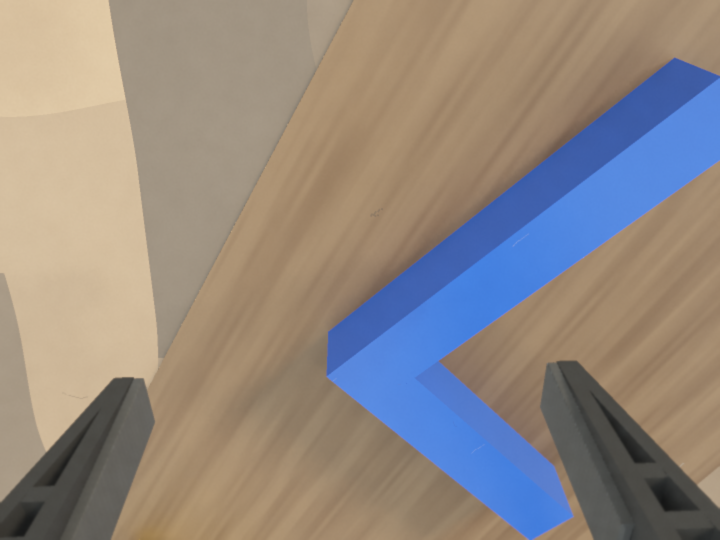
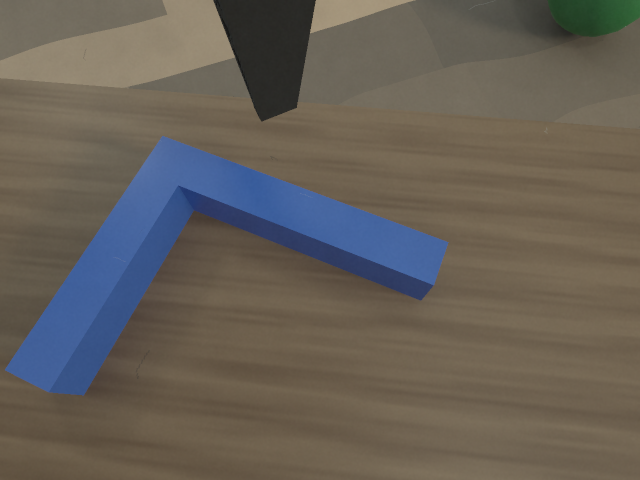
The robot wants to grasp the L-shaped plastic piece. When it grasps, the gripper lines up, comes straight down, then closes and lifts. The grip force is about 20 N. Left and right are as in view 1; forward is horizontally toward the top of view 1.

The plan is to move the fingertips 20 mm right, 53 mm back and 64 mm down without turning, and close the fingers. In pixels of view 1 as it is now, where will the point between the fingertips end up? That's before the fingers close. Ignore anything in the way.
[409, 386]

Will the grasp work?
Yes.

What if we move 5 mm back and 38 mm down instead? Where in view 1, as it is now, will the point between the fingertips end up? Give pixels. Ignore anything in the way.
[346, 307]

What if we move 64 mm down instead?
[345, 243]

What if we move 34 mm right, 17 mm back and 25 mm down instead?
[485, 374]

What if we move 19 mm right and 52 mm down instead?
[415, 263]
